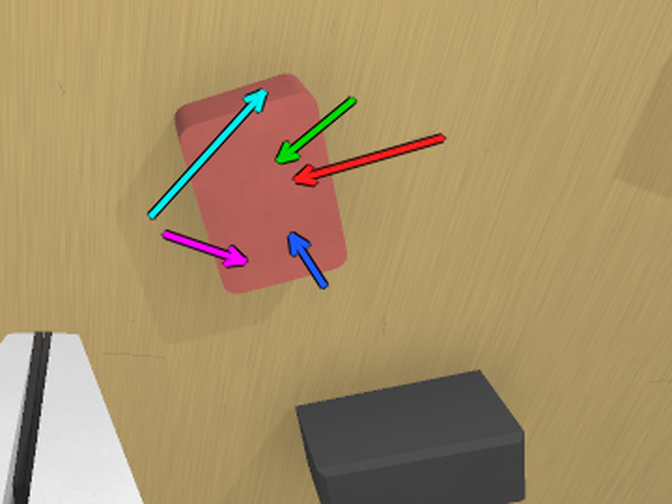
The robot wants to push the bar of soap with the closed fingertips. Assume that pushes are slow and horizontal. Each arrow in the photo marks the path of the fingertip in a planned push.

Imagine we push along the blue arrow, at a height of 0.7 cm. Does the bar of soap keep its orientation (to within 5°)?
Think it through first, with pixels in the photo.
The push goes from (323, 285) to (292, 236).
In the photo, it goes mostly up.
The center of mass is at (260, 187). Projected to the push's height, it's at (258, 182).
The push's line passes through the center of mass.
Pushing up, through the center of mass, slides it with almost no turn.
Answer: Yes.
